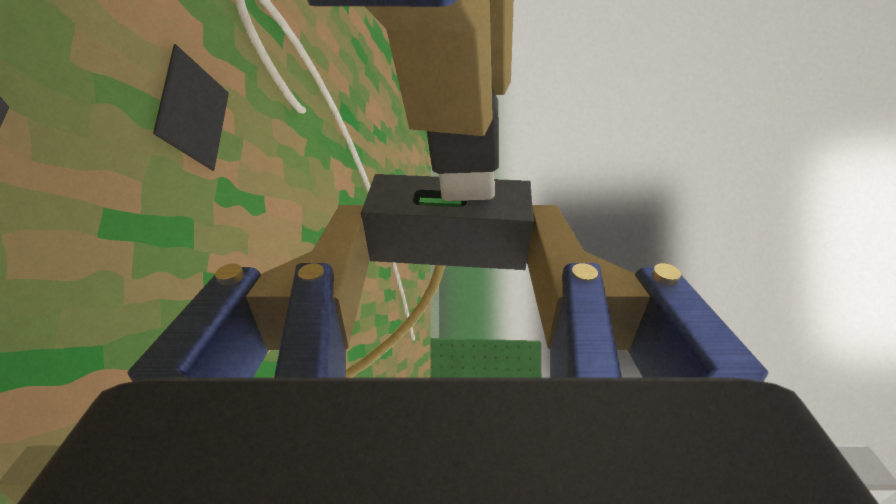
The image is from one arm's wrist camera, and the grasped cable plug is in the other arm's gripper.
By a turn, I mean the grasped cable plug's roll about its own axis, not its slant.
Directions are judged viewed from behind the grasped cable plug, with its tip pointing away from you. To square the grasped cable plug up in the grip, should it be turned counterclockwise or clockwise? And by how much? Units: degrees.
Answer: Clockwise, 15°
